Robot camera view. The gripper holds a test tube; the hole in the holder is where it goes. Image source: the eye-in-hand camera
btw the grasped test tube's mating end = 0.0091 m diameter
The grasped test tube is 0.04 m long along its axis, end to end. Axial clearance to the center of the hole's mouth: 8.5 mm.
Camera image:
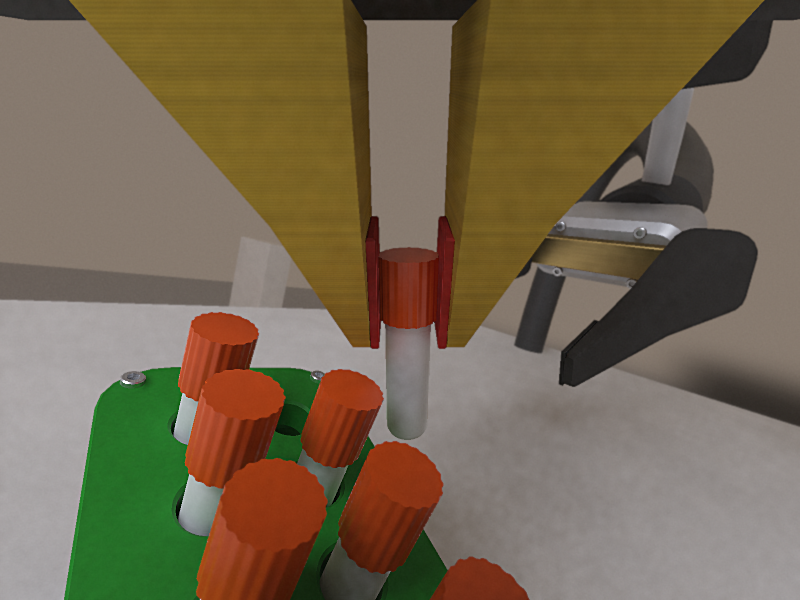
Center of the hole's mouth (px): (289, 416)
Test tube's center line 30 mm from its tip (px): (408, 302)
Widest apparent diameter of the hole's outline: 47 px
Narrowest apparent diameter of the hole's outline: 31 px
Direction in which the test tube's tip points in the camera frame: [0.00, 0.93, 0.37]
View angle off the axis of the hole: 50.3°
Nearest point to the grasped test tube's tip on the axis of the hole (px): (300, 386)
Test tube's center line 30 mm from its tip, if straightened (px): (462, 310)
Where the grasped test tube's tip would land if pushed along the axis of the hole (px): (393, 455)
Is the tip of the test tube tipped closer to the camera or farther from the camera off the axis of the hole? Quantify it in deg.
Farther, 5.2°
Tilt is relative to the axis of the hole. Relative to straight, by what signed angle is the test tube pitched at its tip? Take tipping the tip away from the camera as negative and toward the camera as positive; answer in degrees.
-5.2°
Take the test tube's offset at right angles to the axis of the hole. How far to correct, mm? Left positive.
25.4 mm
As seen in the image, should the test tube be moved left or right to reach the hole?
Left
